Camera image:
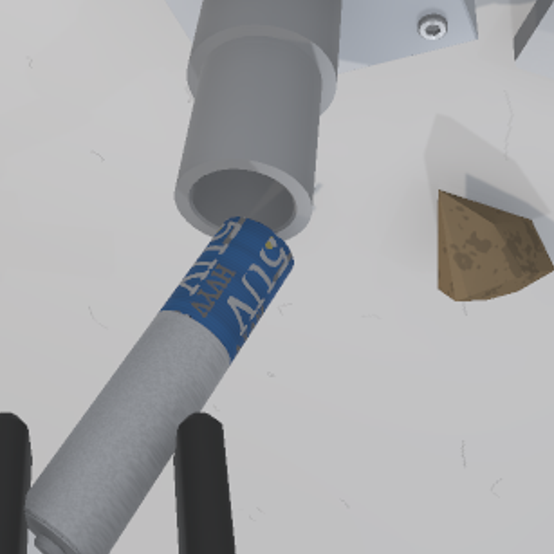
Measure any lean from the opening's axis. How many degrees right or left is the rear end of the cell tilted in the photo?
22.6° left.
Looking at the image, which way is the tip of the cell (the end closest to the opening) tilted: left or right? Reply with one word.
right
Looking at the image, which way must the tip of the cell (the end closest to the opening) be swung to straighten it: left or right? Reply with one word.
left
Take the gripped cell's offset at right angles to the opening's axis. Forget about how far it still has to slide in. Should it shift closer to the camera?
Yes
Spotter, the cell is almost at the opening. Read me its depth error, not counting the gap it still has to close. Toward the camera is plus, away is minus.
-5.2 mm
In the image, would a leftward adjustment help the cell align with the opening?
Yes
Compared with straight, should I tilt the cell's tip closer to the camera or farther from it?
Farther from the camera.
